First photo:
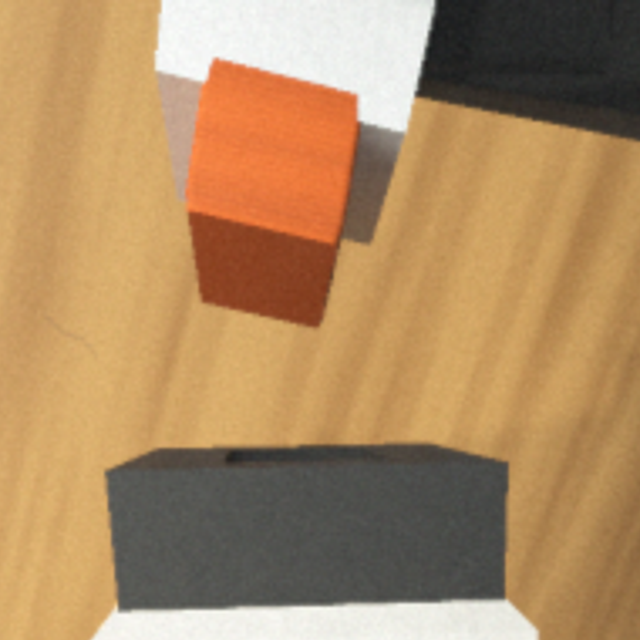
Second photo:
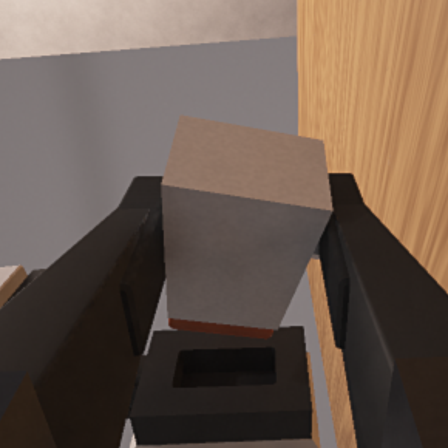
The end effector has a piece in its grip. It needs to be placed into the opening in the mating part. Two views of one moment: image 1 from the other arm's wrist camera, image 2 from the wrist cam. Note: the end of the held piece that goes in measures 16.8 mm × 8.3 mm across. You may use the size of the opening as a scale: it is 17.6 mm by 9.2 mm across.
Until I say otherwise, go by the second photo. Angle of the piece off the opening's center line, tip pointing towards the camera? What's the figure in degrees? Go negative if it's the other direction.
-14
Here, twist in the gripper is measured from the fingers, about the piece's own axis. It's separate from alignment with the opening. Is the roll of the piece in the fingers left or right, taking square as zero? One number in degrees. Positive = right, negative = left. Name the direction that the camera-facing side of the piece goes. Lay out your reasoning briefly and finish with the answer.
Across its tip, its midline runs from (174, 309) to (268, 320)
Square in the fingers, that would run from (173, 310) to (268, 319)
So it's rolled about 1° left
Final answer: -1
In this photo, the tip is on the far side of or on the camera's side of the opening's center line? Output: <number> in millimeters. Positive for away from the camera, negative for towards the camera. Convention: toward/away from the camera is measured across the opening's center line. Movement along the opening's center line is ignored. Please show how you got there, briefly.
The second photo: tip at (222, 314), opening at (225, 366)
The first photo: tip at (261, 277), opening at (300, 453)
Let g be the gap along the axis, d the offset away from the second photo's camera, and s the offset to the right in the second photo
s ≈ 0.2 mm
In the second photo it looks 8.5 mm out along the axis: 0.71 g + 0.7 d = 8.5
In the first photo it looks 10.0 mm out along the axis: 1.0 g - 0.01 d + 0.04 s = 10.0
Solving: g = 10.0 mm, d = 2.0 mm
Final answer: 2.0
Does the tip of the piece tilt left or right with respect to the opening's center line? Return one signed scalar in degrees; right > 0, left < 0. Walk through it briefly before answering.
Tip at (222, 314)
30 mm back along its center line: (249, 170)
If it were straight, that would be at (206, 143)
The difference has a component of 38.6 px right
At about 7.6 px/mm, that's 38.6 / 7.6 = 5.1 mm
Its back end leans asin(5.1 / 30) = 10° that way, so its tip points left
Final answer: -10
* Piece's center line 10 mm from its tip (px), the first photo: (290, 98)
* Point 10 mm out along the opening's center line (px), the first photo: (294, 277)
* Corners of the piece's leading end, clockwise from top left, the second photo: (177, 291), (268, 302), (268, 339), (170, 328)
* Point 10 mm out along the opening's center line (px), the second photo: (221, 322)
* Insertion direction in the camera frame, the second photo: [-0.01, 0.85, 0.52]
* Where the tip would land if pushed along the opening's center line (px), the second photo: (226, 358)
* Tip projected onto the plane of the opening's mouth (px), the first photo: (269, 454)
